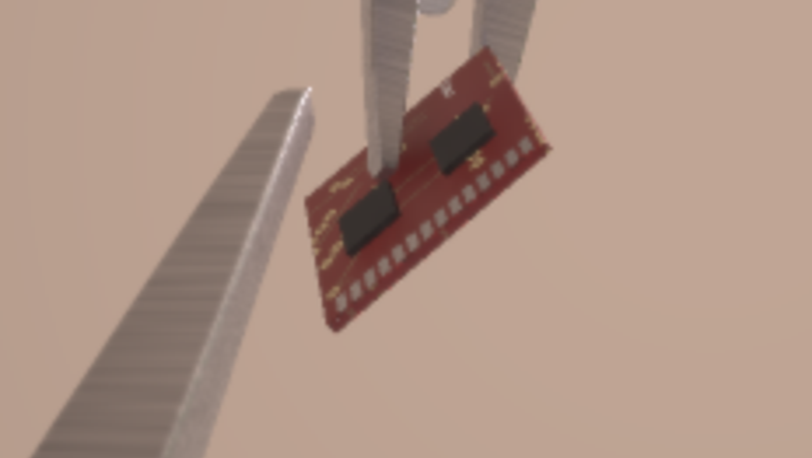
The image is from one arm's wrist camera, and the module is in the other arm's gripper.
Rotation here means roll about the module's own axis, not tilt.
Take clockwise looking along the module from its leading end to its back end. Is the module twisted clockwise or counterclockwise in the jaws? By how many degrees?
Clockwise, 30.7 deg

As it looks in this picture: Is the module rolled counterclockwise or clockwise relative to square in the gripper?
Clockwise

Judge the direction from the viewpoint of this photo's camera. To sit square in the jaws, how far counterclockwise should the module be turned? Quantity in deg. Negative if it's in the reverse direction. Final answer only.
30.7

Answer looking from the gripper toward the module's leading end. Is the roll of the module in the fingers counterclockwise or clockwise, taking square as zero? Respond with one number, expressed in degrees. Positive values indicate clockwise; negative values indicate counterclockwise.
-30.7
